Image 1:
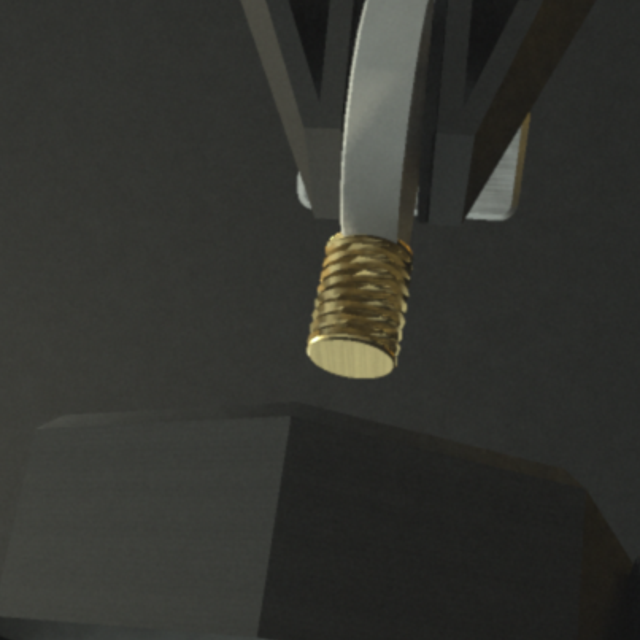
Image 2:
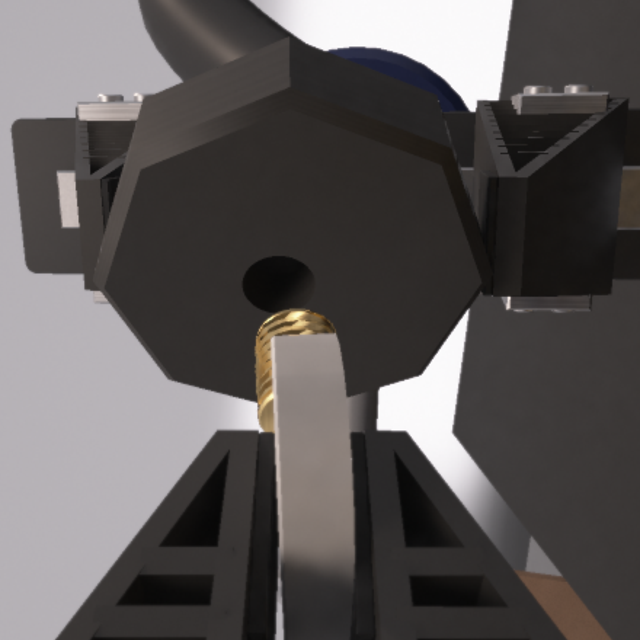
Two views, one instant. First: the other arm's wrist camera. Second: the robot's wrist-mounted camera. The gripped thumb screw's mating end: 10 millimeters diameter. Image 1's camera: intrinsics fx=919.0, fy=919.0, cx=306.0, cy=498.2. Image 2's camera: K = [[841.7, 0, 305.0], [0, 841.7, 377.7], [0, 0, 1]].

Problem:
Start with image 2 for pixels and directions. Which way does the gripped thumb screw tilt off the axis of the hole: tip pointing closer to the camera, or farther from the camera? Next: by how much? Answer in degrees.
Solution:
Farther, 1°
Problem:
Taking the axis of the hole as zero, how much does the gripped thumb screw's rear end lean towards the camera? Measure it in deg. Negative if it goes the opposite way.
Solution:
+1
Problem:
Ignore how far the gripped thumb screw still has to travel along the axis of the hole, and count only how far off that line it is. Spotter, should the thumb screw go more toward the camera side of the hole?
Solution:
No
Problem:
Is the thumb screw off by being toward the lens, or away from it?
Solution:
Toward the lens, 6.7 mm.
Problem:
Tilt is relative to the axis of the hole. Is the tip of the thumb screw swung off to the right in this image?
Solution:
No.
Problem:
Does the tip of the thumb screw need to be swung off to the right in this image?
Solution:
Yes.
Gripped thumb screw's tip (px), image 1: (351, 359)
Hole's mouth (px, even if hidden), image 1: (300, 505)
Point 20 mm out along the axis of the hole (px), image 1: (328, 314)
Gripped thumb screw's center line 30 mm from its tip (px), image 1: (393, 124)
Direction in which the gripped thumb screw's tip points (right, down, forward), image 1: [-0.18, 0.95, -0.27]
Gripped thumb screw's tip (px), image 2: (296, 338)
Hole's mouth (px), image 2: (279, 285)
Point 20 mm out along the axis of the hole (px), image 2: (278, 386)
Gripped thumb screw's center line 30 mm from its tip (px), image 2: (311, 548)
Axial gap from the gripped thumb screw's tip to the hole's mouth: 18.4 mm
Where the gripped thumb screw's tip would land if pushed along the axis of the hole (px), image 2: (294, 246)
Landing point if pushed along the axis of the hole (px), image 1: (328, 526)
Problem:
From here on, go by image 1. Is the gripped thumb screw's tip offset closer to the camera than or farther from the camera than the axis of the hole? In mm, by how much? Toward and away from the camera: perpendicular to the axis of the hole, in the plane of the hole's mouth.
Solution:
Farther, 6.4 mm
